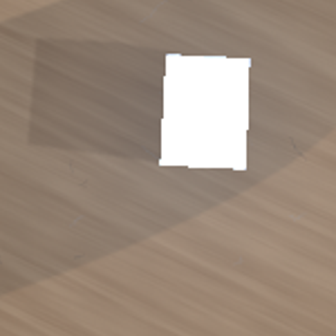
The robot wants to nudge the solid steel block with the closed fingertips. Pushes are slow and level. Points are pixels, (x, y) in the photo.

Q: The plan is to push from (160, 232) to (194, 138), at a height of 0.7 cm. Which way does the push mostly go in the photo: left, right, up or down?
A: up

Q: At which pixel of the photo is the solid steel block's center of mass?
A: (204, 112)

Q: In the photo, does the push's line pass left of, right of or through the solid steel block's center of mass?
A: Through it

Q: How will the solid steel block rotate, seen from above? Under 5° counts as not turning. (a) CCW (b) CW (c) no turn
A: c
